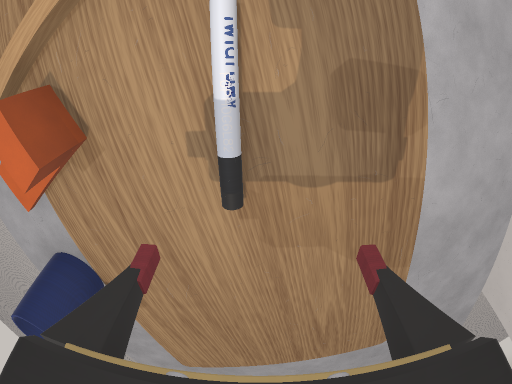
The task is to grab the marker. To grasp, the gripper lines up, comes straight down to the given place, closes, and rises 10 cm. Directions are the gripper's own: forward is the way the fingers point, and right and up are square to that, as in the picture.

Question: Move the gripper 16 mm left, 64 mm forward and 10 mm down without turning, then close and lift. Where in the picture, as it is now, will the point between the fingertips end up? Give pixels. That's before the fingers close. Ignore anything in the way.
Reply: (234, 196)

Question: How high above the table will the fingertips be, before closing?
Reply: 25 mm

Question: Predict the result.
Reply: The fingers miss it, and close on air.

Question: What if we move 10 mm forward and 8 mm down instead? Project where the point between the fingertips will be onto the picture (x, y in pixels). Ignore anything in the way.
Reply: (258, 253)
